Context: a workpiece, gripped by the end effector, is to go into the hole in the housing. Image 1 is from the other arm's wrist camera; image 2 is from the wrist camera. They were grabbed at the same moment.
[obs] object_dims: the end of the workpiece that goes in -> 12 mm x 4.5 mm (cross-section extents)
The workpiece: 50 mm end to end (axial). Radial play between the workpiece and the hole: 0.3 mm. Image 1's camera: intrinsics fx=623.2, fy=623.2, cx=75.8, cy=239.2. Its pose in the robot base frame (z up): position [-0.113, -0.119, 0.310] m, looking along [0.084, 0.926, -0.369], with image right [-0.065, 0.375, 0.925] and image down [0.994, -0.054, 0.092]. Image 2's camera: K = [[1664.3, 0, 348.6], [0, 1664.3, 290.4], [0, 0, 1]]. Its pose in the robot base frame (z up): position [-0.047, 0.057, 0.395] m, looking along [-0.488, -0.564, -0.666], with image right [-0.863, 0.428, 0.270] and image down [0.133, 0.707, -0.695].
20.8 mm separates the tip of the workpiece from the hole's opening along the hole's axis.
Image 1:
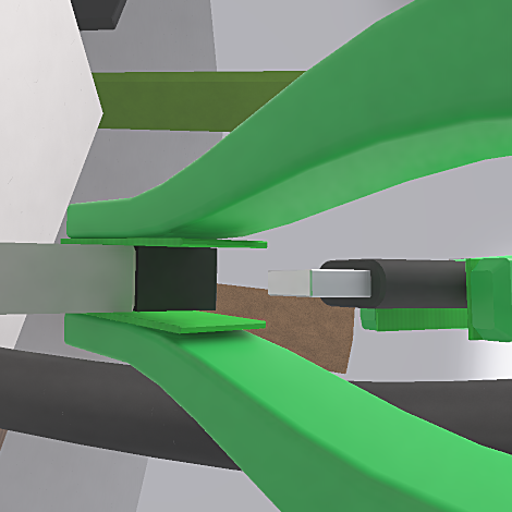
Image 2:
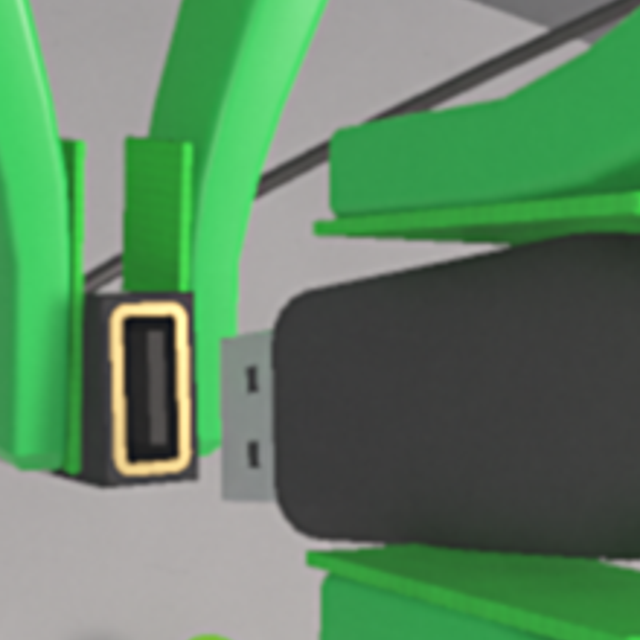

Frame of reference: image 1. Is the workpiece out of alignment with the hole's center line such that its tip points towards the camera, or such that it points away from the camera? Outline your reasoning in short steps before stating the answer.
Tip at x=287, y=282
30 mm back along its center line: x=427, y=284
If it were straight, that would be at x=414, y=282
The difference has a component of 13.2 px towards the camera
At about 4.8 px/mm, that's 13.2 / 4.8 = 2.8 mm
Its tail end leans asin(2.8 / 30) = 5° that way, so its tip points away from the camera
=> away
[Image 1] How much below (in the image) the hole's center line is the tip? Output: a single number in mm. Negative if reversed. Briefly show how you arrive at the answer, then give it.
Tip at x=287, y=282, hole at x=187, y=276
Gap along the axis ≈ 20.8 mm
Pushed straight in, it lands at x=182, y=283
Its miss has a component of 7.0 px down in the image
Scale that way ≈ 6.42 px/mm
Offset = 7.0 / 6.42 = 1.1 mm
=> 1.1
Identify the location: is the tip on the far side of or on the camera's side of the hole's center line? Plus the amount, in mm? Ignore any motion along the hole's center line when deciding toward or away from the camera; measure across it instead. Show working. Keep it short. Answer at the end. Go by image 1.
Image 1: tip at x=287, y=282, hole at x=187, y=276
Image 2: tip at x=246, y=419, hole at x=151, y=388
Let g be the gap along the axis, d the offset away from image 1's camera, and s the offset downward in image 1
s ≈ 1.1 mm
In image 1 it looks 16.8 mm out along the axis: 0.84 g - 0.54 d = 16.8
In image 2 it looks 1.4 mm across the axis (down is positive): 0.99 d + 0.11 s = 1.4
Solving: g = 20.8 mm, d = 1.3 mm
=> 1.3 mm to the far side
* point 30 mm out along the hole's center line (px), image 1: x=335, y=276
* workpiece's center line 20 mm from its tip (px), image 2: x=384, y=409
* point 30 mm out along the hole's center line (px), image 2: x=320, y=408
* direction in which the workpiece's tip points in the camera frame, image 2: [-0.49, 0.10, 0.87]
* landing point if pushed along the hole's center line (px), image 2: x=138, y=404
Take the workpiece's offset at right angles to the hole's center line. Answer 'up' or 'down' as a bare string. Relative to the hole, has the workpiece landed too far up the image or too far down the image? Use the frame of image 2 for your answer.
down
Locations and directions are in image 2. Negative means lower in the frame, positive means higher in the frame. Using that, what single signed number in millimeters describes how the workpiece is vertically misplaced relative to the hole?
-1.4 mm
